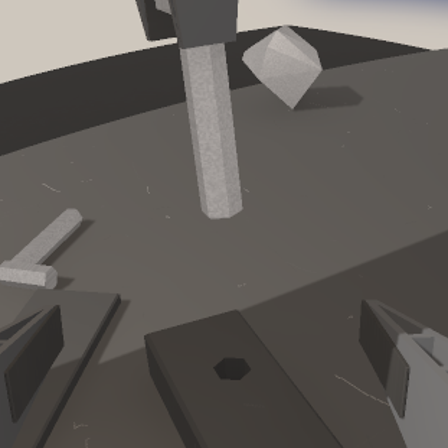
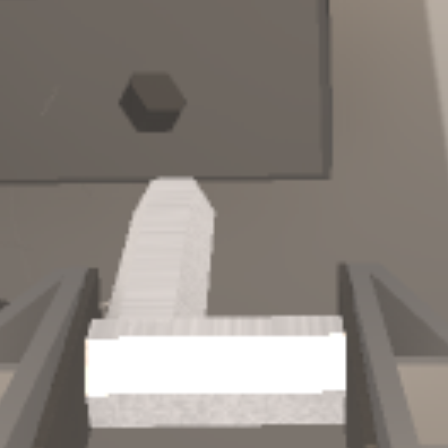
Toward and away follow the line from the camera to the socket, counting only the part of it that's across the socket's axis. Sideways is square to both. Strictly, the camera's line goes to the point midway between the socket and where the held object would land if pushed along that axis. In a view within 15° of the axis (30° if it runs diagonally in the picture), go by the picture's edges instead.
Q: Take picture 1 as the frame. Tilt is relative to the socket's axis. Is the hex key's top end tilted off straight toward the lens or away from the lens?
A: Away from the lens, 3 degrees.
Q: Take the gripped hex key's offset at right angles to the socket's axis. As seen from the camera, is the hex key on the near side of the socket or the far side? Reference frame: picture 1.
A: far
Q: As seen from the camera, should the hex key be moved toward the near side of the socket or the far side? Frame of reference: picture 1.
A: near
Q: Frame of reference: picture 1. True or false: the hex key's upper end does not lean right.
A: true
